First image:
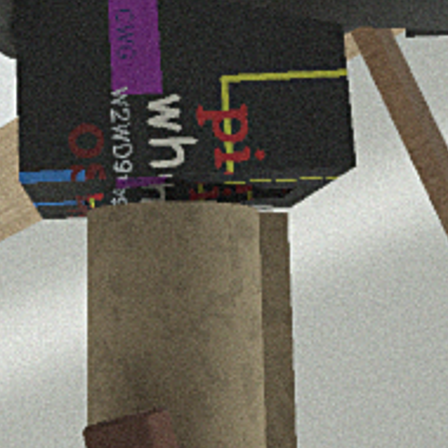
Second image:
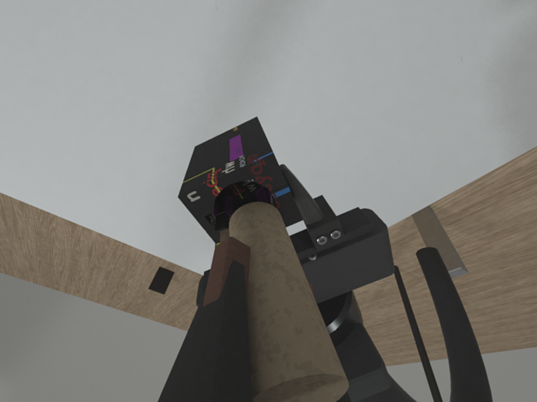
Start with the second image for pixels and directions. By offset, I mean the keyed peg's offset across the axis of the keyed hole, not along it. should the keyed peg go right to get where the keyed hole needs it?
no
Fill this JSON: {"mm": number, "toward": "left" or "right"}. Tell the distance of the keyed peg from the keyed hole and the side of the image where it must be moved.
{"mm": 4, "toward": "left"}
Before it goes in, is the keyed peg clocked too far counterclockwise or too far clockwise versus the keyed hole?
clockwise
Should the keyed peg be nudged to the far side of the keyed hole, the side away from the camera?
No
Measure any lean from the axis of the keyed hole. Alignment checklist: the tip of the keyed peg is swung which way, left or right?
left
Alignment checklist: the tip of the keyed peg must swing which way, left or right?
right
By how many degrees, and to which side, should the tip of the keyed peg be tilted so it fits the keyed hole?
2° to the right
